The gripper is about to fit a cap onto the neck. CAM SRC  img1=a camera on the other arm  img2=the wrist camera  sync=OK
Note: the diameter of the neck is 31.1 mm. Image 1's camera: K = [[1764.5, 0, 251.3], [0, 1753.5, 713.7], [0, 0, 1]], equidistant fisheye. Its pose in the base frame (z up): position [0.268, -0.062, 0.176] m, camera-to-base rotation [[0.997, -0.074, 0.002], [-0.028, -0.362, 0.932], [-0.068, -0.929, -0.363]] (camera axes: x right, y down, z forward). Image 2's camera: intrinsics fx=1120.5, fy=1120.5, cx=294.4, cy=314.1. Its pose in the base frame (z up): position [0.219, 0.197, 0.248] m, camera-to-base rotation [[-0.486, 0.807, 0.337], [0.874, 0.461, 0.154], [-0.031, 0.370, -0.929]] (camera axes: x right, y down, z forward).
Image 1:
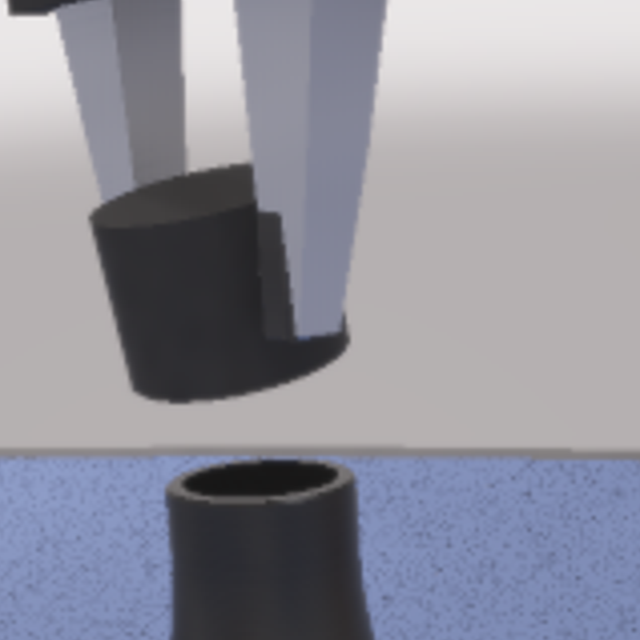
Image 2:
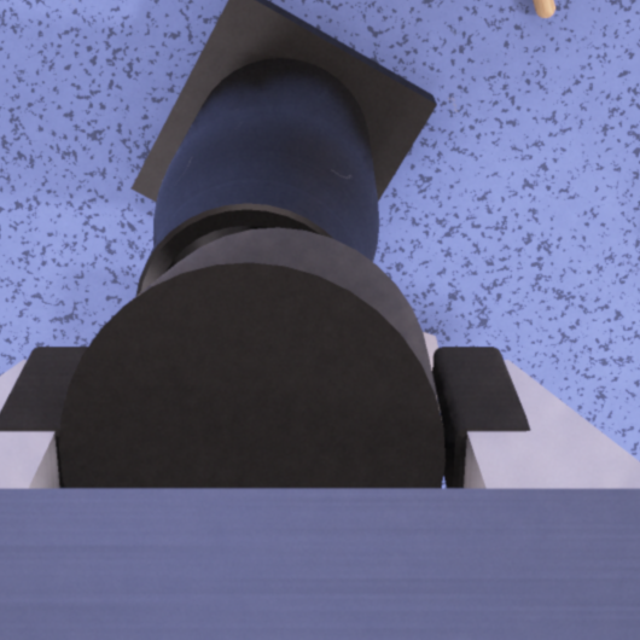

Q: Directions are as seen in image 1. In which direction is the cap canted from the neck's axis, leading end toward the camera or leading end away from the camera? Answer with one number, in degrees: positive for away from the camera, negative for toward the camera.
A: +8
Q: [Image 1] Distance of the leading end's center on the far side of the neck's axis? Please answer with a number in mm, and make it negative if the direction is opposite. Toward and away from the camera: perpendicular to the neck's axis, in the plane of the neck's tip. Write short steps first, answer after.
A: Image 1: leading end at [240, 361], neck at [260, 478]
Image 2: leading end at [277, 379], neck at [250, 317]
Let g be the gap along the axis, d the offset away from image 1's camera, and s the offset to the right in image 1
s ≈ -1.9 mm
In image 1 it looks 19.2 mm out along the axis: 0.97 g + 0.24 d = 19.2
In image 2 it looks 4.5 mm across the axis (right is positive): 0.94 d - 0.33 s = 4.5
Solving: g = 18.8 mm, d = 4.1 mm
So: +4.1
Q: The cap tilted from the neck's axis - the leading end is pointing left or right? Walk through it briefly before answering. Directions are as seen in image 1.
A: Leading end at [240, 361]
20 mm back along its center line: [213, 245]
If it were straight, that would be at [231, 239]
The difference has a component of 18.3 px left
At about 6.34 px/mm, that's 18.3 / 6.34 = 2.9 mm
Its back end leans asin(2.9 / 20) = 8° that way, so its leading end points right
So: right
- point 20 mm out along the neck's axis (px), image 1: [251, 357]
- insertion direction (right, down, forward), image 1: [0.07, 0.93, 0.36]
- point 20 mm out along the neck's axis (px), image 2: [238, 380]
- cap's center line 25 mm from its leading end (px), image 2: [254, 442]
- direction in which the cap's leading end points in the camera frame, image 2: [0.07, -0.19, 0.98]
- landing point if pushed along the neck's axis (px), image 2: [283, 320]
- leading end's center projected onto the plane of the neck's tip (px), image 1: [248, 473]
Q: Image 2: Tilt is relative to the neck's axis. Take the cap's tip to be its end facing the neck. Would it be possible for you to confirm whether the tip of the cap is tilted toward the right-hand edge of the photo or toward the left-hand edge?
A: It is tilted toward the right-hand edge.
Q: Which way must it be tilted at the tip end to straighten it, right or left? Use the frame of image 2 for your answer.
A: left
